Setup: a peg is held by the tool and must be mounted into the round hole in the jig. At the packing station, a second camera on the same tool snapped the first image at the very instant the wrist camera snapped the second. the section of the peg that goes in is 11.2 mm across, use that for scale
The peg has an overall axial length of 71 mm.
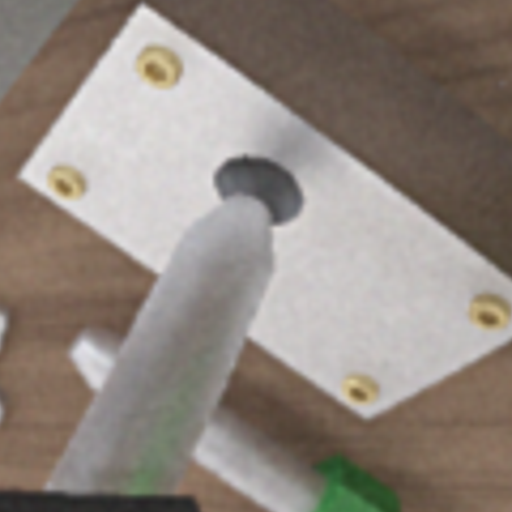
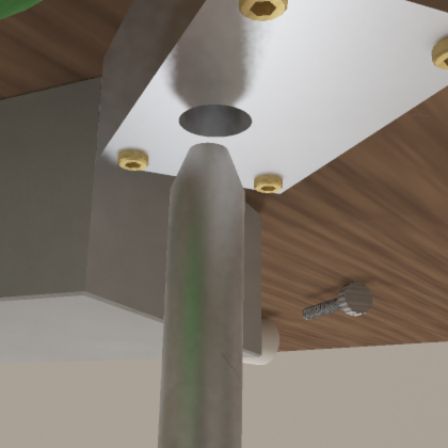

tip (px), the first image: [246, 214]
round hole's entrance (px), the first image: [258, 191]
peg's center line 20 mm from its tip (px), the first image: [184, 345]
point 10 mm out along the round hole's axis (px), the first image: [230, 250]
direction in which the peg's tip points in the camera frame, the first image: [0.44, -0.65, 0.62]
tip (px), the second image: [208, 150]
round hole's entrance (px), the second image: [215, 121]
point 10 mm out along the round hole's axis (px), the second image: [214, 182]
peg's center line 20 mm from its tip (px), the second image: [204, 278]
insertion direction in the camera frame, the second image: [0.03, -0.95, 0.32]
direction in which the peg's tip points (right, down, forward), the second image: [0.04, -0.95, 0.32]
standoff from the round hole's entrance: 4.9 mm
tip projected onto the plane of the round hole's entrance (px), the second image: [209, 121]
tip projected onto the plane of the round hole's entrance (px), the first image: [259, 186]

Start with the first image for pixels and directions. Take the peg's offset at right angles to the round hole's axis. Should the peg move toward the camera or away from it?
away

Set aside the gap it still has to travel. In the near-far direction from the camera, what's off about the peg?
It's too near the camera.

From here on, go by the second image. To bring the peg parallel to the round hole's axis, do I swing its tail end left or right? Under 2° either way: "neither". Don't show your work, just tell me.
neither

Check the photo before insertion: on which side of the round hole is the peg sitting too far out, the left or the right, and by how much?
The left, 0.9 mm
